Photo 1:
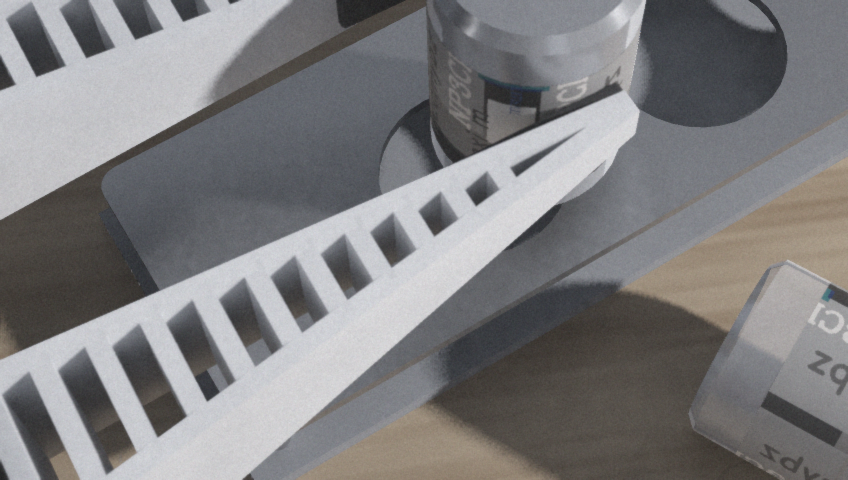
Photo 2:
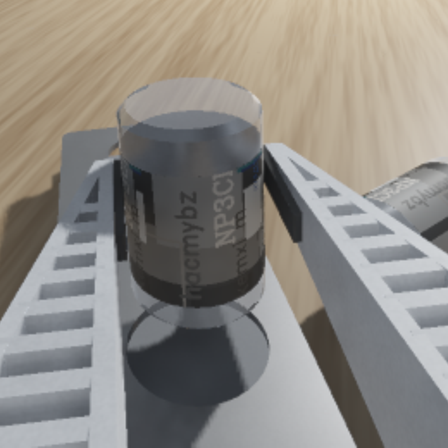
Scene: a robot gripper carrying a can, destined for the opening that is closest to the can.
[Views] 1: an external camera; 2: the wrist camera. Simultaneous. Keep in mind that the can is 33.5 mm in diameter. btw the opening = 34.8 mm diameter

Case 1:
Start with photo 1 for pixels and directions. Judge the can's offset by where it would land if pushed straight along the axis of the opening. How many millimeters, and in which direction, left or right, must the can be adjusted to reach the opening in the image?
8.8 mm, left
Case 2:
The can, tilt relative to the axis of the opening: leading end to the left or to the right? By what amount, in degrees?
0°
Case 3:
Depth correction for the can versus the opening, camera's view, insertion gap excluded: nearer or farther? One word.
nearer
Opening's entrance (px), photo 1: [473, 169]
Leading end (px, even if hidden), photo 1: [525, 130]
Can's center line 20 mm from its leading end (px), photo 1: [529, 68]
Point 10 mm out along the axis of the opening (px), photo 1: [474, 141]
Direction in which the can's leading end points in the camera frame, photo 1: [0.02, 0.45, 0.89]
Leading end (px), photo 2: [198, 284]
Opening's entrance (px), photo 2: [196, 343]
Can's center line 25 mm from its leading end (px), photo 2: [193, 198]
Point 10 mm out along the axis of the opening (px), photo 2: [194, 309]
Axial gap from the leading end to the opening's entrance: 9.4 mm
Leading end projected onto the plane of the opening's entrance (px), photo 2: [200, 314]
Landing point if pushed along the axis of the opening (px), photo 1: [523, 157]
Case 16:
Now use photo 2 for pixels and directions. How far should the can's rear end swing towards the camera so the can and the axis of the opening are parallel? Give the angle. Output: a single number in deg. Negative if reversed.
0
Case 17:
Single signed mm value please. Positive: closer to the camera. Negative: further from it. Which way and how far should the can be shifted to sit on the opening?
9.3
